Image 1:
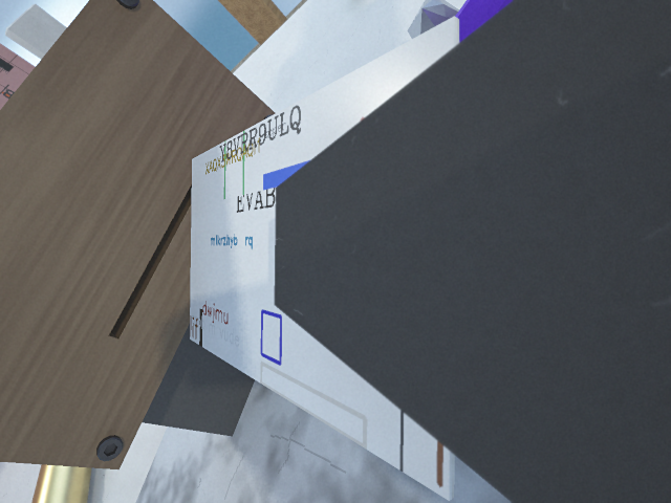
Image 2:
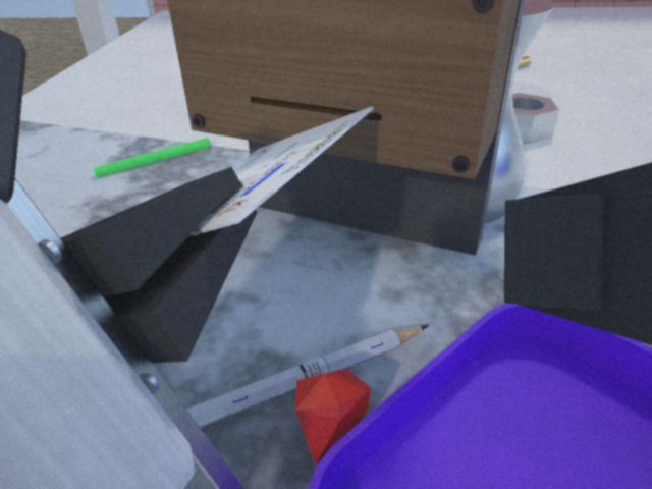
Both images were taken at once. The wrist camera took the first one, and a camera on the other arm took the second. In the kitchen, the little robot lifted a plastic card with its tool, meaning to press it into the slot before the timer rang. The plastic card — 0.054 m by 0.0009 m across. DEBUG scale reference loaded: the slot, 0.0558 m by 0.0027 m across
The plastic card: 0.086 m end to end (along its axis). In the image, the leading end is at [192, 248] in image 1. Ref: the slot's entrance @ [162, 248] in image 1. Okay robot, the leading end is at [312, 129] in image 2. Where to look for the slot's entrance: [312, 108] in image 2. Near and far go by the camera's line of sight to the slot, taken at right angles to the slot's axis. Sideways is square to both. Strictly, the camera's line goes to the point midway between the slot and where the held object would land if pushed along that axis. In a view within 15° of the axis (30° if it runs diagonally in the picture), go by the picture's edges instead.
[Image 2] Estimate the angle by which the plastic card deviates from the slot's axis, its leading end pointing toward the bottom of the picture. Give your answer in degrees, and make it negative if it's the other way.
3

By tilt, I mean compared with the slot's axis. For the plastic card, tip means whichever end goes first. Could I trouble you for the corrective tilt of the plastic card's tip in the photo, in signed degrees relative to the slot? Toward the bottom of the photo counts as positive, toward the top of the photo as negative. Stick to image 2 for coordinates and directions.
-3°

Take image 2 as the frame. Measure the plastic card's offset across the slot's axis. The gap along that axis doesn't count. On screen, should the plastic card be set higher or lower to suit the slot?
higher

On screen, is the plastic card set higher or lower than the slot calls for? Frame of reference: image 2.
lower

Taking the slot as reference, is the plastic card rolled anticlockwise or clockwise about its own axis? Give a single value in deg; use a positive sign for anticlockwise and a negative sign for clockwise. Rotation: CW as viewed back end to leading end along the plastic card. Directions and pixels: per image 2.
26

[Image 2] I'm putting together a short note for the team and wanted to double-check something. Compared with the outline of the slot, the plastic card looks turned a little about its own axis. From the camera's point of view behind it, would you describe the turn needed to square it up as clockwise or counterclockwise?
Clockwise
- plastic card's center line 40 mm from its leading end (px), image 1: [256, 251]
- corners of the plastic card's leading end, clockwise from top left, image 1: [191, 163], [194, 164], [192, 333], [189, 334]
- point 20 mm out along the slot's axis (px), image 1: [187, 248]
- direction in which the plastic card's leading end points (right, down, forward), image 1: [-0.64, -0.01, 0.77]
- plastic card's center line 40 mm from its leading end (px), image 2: [256, 171]
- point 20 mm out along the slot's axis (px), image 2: [288, 127]
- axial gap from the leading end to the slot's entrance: 6.5 mm
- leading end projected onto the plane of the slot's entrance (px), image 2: [319, 123]
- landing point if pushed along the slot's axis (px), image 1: [184, 248]
